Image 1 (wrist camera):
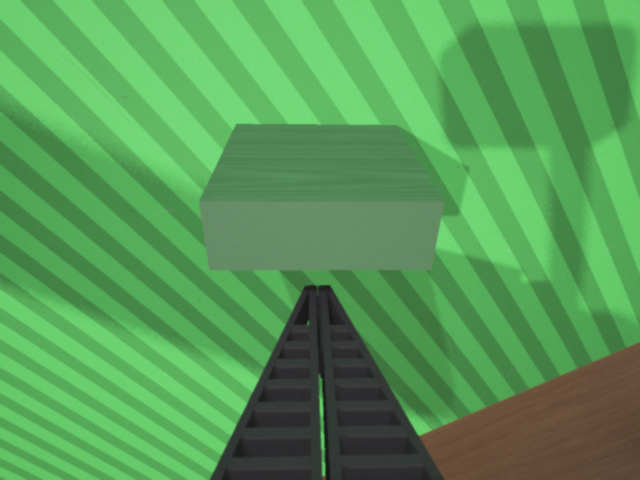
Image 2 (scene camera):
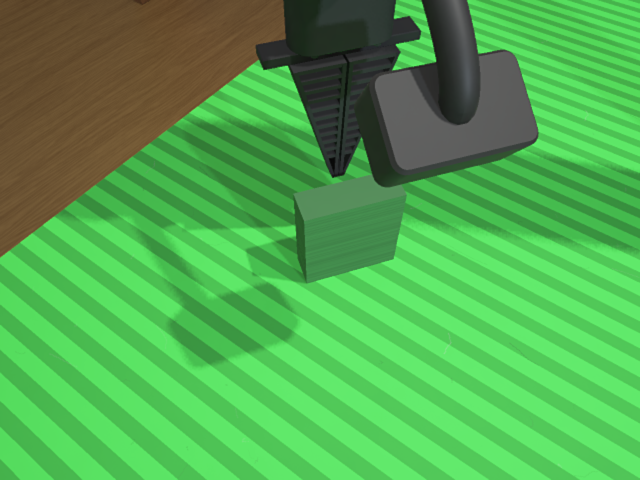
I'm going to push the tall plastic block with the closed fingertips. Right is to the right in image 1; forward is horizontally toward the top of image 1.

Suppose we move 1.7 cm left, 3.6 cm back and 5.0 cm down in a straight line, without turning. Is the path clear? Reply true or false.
true
